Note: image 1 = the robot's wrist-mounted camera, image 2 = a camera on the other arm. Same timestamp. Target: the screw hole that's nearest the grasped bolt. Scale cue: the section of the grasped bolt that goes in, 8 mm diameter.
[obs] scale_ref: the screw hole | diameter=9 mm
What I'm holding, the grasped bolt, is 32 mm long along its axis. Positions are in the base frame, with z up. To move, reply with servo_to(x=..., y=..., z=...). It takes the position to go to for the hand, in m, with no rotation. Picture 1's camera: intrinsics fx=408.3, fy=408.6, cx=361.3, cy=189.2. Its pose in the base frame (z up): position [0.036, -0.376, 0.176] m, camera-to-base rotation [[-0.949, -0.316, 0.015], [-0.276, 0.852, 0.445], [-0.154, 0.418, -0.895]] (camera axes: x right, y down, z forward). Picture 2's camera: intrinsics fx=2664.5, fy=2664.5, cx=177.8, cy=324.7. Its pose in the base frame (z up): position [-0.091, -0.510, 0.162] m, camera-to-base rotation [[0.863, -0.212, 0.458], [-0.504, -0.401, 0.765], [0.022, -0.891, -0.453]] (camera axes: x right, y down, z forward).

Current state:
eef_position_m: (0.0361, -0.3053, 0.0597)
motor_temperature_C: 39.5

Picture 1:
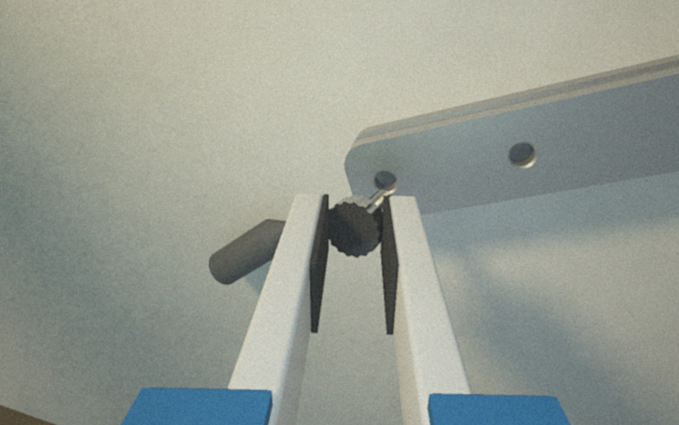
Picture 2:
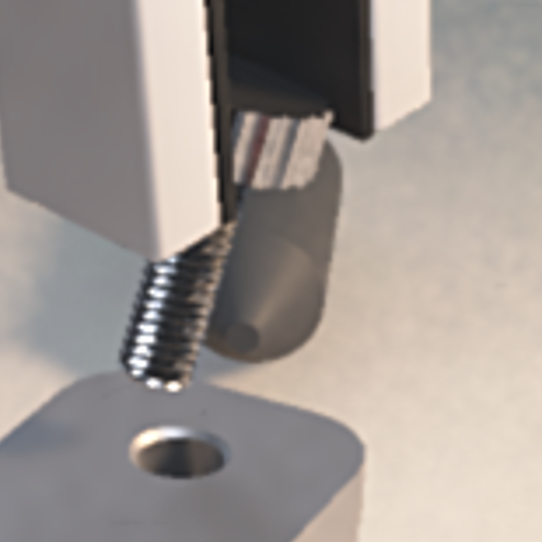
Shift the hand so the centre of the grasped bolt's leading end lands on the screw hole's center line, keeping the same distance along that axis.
servo_to(x=0.0375, y=-0.3087, z=0.0597)
